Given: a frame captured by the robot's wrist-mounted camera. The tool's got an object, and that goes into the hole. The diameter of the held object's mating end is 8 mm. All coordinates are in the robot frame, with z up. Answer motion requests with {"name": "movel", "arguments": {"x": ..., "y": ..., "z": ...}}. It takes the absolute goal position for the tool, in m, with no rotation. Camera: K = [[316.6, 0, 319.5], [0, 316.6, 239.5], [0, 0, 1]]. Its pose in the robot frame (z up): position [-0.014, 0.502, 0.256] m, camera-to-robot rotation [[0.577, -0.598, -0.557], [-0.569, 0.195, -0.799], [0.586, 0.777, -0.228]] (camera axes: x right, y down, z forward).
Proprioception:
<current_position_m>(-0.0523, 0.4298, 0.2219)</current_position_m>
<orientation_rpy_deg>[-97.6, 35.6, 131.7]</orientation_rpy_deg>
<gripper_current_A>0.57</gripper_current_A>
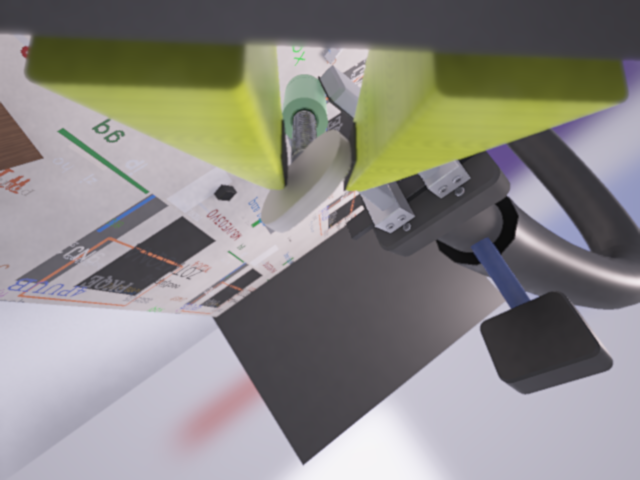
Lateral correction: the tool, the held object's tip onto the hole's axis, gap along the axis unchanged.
{"name": "movel", "arguments": {"x": -0.0523, "y": 0.4298, "z": 0.2219}}

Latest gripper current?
0.57 A
